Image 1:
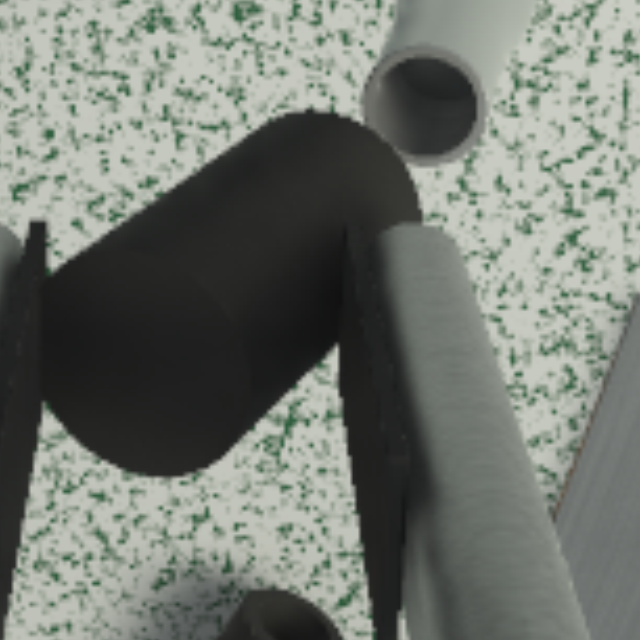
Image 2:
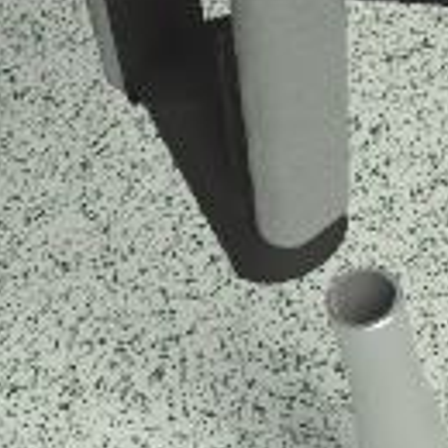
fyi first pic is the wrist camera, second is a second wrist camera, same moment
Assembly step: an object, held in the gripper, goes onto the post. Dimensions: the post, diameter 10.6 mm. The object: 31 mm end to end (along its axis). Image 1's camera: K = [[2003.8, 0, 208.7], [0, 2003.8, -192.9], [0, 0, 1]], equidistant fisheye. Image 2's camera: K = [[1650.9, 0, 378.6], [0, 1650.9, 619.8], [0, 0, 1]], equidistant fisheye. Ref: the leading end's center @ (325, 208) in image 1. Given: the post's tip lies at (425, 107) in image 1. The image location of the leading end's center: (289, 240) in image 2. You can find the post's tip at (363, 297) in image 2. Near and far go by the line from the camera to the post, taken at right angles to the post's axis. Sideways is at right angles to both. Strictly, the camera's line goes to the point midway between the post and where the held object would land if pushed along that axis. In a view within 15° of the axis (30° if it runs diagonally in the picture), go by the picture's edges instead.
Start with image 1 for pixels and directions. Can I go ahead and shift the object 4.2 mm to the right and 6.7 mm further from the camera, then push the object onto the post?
No. That move goes the wrong way. Swing the object's tail end 13° to the right and 6° nearer to the camera, pivoting on its leading end. Move the object 4.2 mm to the right and 6.7 mm nearer to the camera. Then push it straight on.
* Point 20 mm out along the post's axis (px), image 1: (393, 190)
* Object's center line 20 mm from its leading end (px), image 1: (210, 304)
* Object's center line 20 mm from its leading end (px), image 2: (231, 126)
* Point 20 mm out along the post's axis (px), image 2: (338, 205)
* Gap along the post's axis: 12.0 mm
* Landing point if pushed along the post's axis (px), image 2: (306, 293)
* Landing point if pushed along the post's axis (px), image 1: (348, 158)

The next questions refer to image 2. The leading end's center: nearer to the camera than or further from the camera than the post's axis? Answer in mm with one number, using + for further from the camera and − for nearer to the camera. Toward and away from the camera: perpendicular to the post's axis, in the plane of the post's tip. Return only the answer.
3.3

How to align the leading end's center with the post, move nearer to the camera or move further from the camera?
Nearer
